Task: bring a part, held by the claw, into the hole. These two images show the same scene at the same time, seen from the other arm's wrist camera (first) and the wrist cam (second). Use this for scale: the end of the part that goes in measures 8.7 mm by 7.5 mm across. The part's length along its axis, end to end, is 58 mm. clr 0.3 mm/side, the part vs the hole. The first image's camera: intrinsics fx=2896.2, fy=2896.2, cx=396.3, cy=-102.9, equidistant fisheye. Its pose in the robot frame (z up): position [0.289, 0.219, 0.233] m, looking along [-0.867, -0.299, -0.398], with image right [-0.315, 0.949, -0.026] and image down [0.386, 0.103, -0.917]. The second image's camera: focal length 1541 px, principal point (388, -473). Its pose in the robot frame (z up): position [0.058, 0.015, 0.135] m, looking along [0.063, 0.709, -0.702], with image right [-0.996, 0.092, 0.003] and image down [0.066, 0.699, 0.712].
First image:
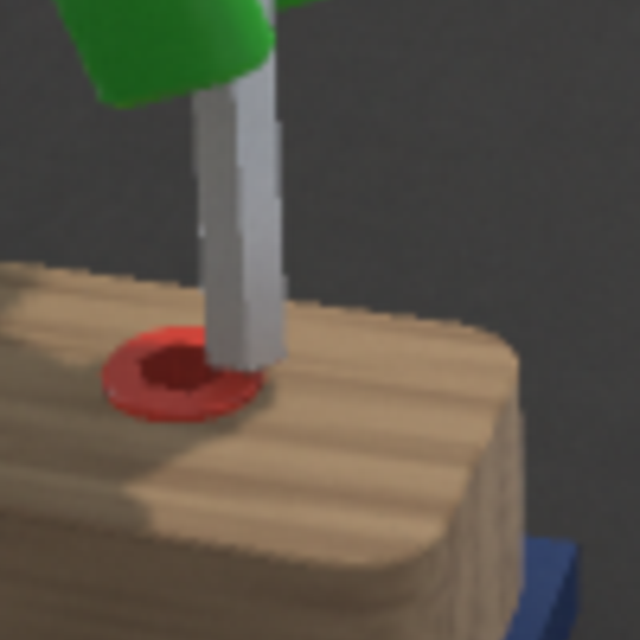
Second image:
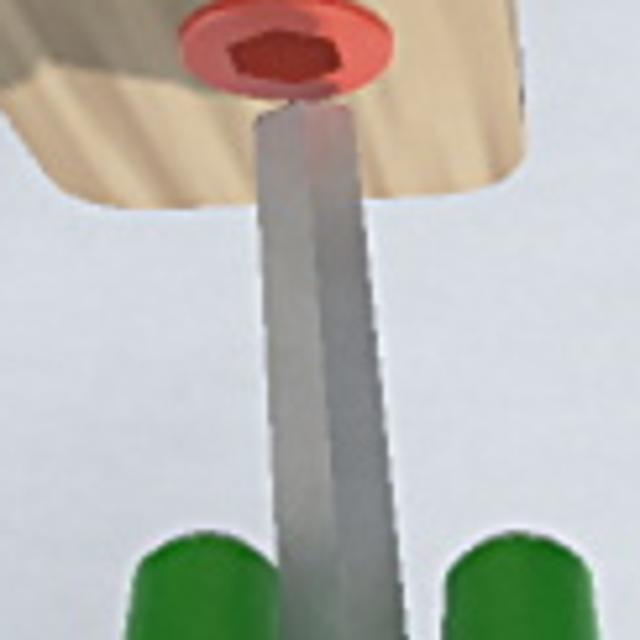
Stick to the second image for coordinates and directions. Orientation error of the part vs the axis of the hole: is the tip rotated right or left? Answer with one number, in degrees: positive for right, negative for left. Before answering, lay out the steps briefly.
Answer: Tip at (303, 121)
30 mm back along its center line: (340, 589)
If it were straight, that would be at (286, 598)
The difference has a component of 53.0 px right
At about 16.26 px/mm, that's 53.0 / 16.26 = 3.3 mm
Its tail end leans asin(3.3 / 30) = 6° that way, so its tip points left
Final answer: -6

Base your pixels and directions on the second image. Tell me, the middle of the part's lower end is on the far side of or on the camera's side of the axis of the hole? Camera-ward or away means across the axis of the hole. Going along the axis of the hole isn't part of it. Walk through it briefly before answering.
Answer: The second image: tip at (303, 121), hole at (285, 57)
The first image: tip at (246, 356), hole at (182, 367)
Let g be the gap along the axis, d the offset away from the second image's camera, and s the offset to the right in the second image
s ≈ 1.5 mm
In the second image it looks 4.5 mm out along the axis: 0.9 g + 0.43 d = 4.5
In the first image it looks 6.1 mm across the axis (right is positive): 0.84 d + 0.55 s = 6.1
Solving: g = 2.0 mm, d = 6.3 mm
Final answer: Far side
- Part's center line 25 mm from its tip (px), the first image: (234, 111)
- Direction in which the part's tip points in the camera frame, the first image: [0.02, 0.96, 0.28]
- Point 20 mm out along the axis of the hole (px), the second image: (272, 354)
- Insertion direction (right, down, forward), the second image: [0.00, -0.71, 0.70]
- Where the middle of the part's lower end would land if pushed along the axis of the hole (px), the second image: (304, 95)
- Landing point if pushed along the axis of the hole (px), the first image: (247, 374)
